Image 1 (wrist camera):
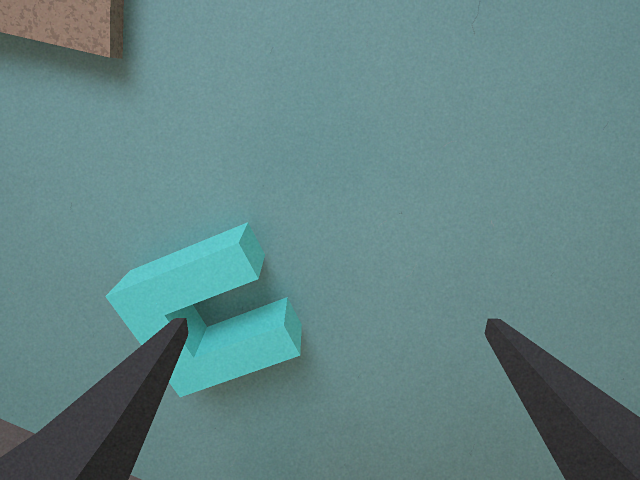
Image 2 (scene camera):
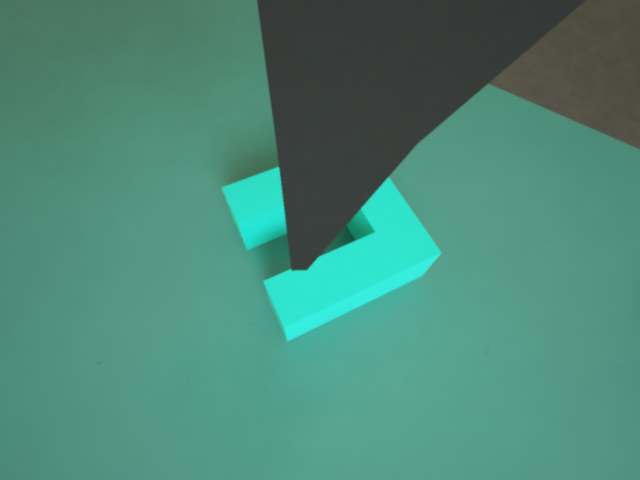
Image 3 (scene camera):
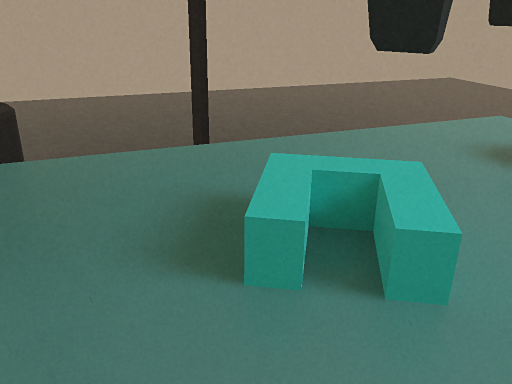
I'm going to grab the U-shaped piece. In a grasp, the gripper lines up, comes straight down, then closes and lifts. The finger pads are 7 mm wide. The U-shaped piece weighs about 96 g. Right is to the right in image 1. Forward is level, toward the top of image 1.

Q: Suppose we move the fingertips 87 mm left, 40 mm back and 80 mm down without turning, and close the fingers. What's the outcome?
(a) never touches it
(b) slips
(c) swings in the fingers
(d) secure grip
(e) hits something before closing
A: d
